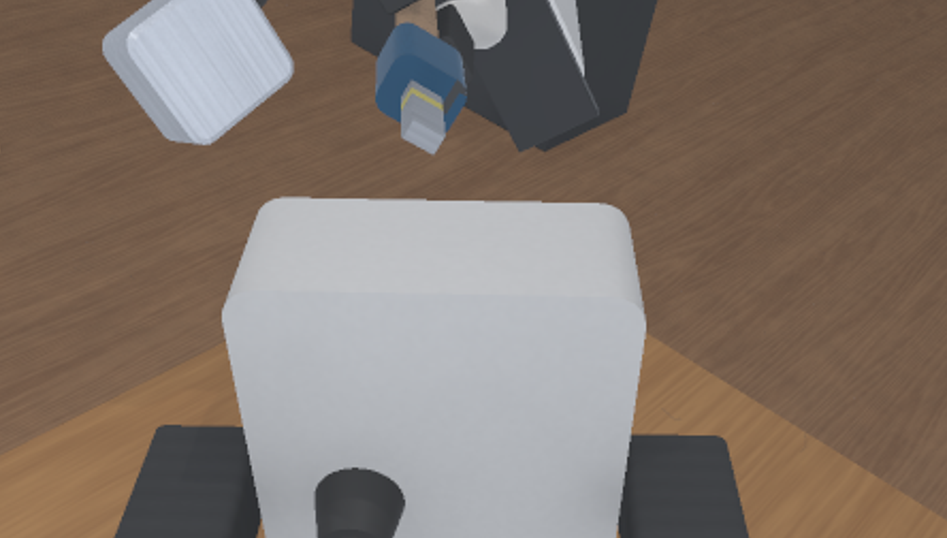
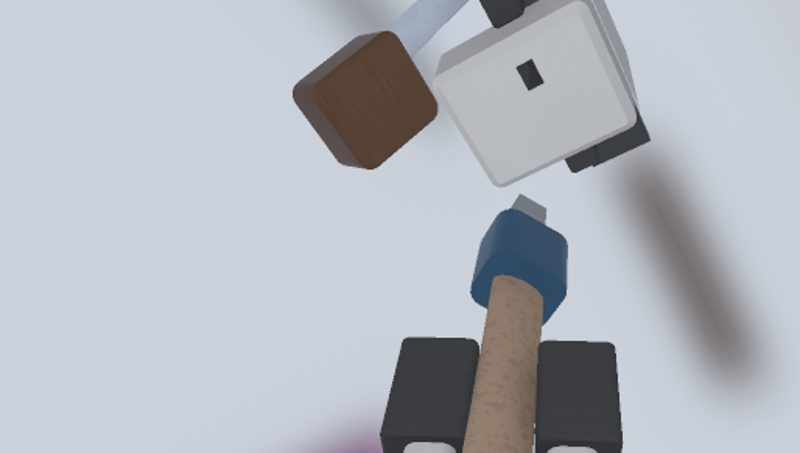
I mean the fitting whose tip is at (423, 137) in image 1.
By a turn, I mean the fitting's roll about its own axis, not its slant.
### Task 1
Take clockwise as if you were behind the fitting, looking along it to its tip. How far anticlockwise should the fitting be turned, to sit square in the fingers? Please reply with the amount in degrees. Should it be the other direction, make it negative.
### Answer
30
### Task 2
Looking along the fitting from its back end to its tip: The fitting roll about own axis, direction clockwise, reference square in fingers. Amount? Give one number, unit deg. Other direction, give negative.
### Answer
30
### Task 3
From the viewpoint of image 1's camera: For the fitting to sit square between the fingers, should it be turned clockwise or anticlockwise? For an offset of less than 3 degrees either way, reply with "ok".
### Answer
Clockwise
